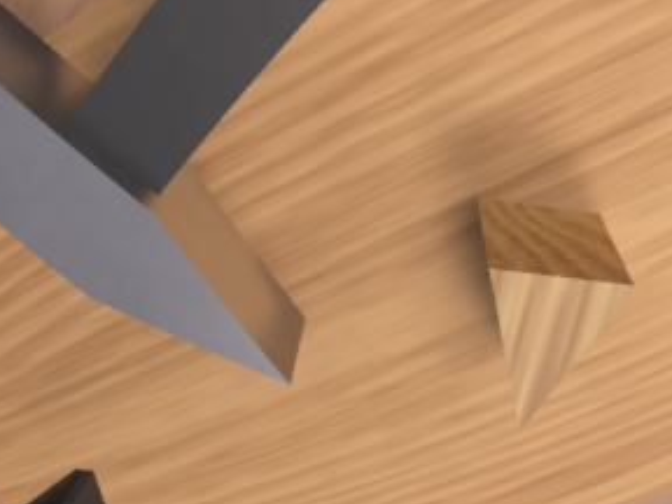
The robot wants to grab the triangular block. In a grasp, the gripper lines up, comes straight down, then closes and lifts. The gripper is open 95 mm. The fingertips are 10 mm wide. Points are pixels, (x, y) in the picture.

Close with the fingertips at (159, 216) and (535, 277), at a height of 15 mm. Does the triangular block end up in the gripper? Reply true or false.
false
